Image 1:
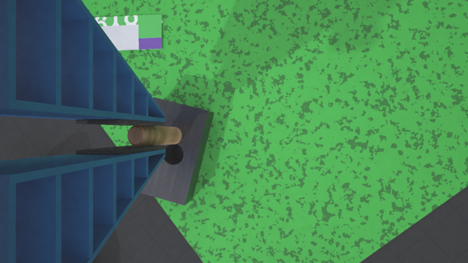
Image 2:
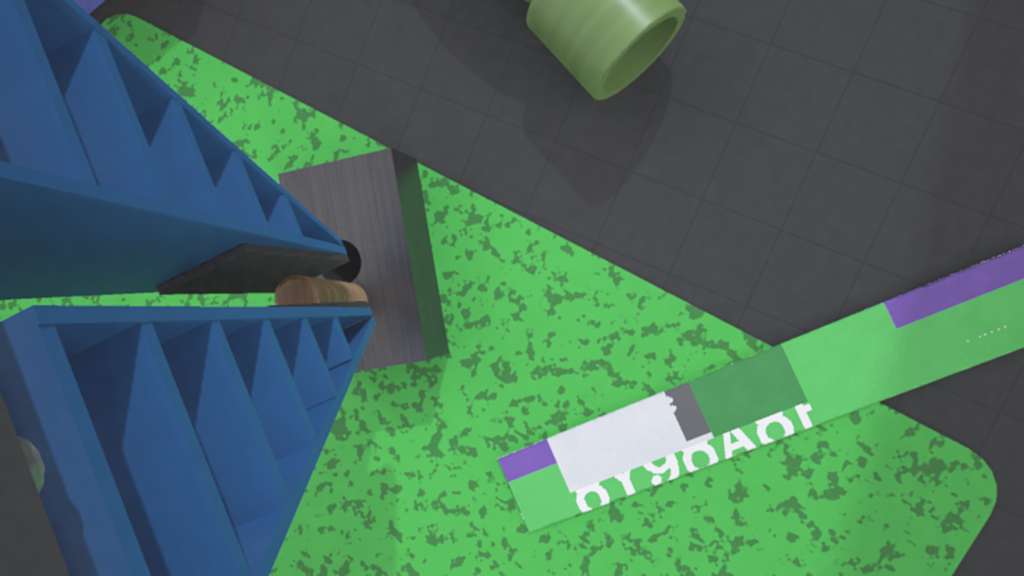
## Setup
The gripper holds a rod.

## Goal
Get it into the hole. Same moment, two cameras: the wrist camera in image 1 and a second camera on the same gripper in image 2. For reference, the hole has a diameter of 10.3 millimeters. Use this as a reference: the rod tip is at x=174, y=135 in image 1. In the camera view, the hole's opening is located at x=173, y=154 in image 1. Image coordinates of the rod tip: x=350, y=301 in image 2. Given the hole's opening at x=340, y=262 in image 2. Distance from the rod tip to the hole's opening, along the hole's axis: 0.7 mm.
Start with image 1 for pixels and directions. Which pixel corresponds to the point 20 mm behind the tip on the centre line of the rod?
x=152, y=135
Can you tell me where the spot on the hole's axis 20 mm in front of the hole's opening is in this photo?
x=158, y=157
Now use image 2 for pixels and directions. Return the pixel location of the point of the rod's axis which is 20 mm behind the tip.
x=319, y=299
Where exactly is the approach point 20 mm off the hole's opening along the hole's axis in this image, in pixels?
x=292, y=261
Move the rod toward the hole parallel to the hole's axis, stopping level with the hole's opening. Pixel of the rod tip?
x=351, y=301
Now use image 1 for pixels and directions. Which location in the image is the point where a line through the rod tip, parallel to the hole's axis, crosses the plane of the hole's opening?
x=175, y=135
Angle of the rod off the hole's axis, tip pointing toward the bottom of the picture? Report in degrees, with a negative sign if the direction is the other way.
+2
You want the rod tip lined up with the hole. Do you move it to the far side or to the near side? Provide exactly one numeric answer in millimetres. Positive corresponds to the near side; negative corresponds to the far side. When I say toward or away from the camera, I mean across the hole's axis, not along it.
-2
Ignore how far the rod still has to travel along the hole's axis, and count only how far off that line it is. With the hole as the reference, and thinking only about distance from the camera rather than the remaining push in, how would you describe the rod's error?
Closer to the camera than the target
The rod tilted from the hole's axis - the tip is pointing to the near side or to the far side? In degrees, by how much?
near side, 10 deg
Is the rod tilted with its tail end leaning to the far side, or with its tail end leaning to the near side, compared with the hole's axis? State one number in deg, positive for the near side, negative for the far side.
-10
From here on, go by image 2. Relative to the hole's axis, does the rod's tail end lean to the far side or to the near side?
near side
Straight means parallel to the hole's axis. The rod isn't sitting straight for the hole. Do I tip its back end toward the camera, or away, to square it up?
Away
